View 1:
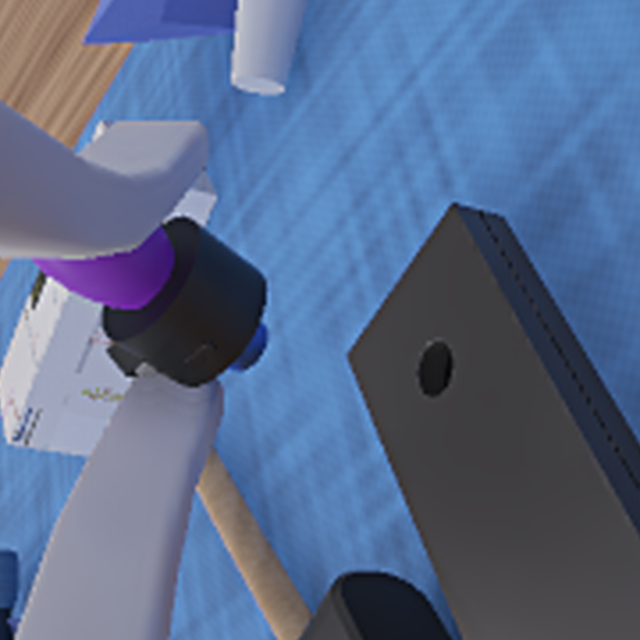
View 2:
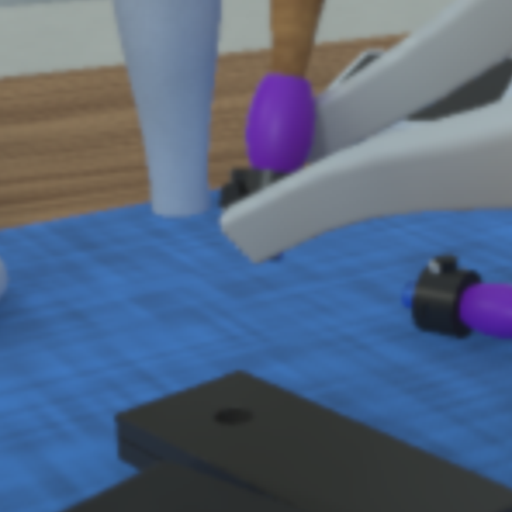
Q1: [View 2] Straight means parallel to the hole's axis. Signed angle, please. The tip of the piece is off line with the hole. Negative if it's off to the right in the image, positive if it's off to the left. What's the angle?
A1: 10°
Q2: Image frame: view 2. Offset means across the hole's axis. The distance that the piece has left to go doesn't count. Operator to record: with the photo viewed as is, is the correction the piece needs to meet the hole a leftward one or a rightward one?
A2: Leftward
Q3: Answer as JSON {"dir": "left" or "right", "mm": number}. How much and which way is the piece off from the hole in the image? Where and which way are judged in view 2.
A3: {"dir": "right", "mm": 6.4}
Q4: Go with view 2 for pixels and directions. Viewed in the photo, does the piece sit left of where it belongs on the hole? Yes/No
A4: No
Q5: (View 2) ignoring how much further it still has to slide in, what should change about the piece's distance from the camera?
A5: make it farther
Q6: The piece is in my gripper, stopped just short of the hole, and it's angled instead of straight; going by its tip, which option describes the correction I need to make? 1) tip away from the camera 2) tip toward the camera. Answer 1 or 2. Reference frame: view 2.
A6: 1
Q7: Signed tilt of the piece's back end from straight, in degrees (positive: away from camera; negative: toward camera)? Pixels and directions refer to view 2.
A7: +20°
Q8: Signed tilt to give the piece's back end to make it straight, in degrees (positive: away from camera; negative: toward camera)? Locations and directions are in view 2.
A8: -20°
